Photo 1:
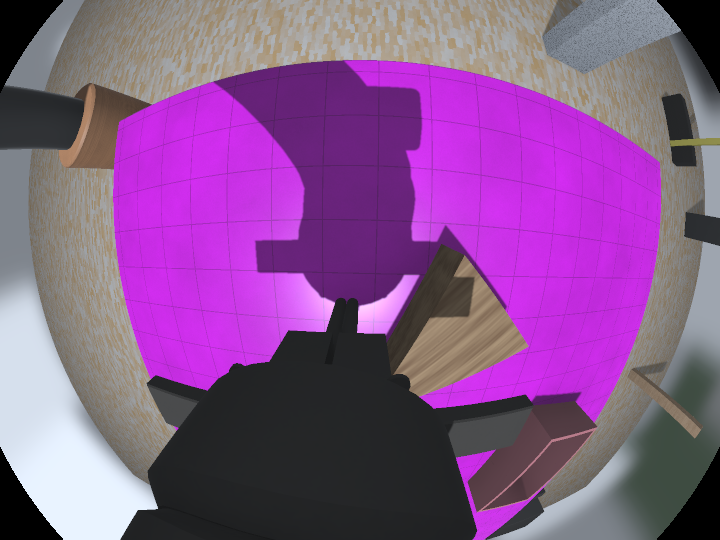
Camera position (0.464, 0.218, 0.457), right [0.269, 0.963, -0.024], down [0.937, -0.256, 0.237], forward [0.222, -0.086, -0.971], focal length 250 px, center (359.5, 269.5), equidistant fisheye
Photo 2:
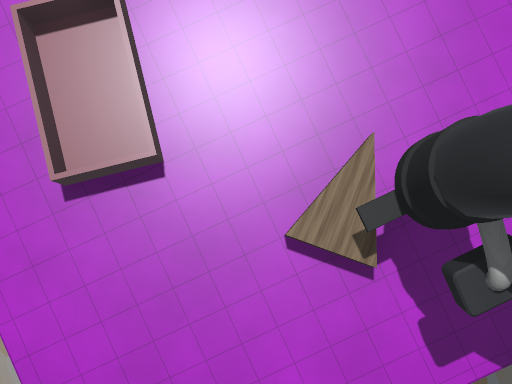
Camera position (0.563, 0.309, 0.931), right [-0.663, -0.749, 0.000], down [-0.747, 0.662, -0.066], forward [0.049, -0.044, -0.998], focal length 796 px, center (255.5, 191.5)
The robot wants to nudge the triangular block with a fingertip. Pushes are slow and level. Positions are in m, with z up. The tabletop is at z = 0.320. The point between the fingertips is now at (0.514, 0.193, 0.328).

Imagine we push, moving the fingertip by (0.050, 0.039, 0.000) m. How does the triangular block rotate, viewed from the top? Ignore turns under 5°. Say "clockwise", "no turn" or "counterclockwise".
counterclockwise
